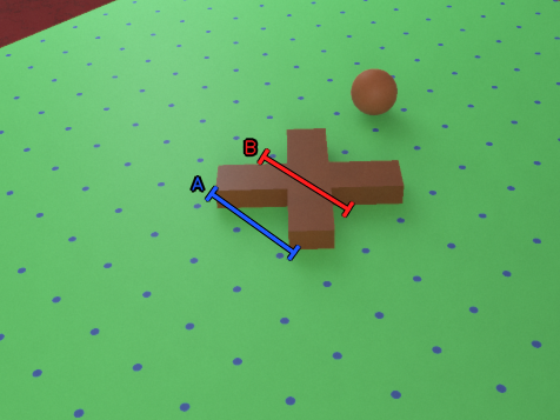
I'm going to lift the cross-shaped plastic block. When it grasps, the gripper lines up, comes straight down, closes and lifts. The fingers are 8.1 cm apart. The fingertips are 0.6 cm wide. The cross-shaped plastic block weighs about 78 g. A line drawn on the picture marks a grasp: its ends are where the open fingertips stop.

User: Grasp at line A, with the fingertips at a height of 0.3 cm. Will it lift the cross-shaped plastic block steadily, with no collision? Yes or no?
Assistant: No
